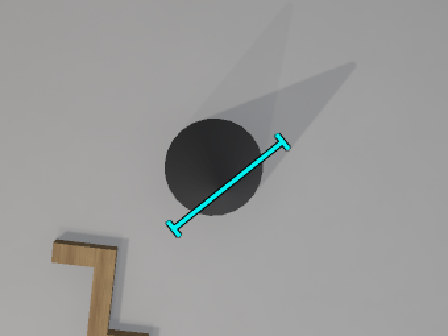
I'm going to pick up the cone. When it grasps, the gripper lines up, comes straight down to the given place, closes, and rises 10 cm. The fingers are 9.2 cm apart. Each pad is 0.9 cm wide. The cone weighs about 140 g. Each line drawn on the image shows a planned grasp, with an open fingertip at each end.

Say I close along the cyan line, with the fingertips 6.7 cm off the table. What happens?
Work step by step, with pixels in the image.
Open fingertips: (173, 228) and (282, 141)
Way in: clear.
The fingers overlap it by 2.6 cm from their tips.
Width at the pads: 2.4 cm
Once gripped, the pads press on it about 25° from head-on.
Weight: about 140 g
Center of mass: (215, 172), 0.4 cm horizontally from the middle of where it's gripped
The pads can hold that.
Answer: It's held firmly, and lifts cleanly.
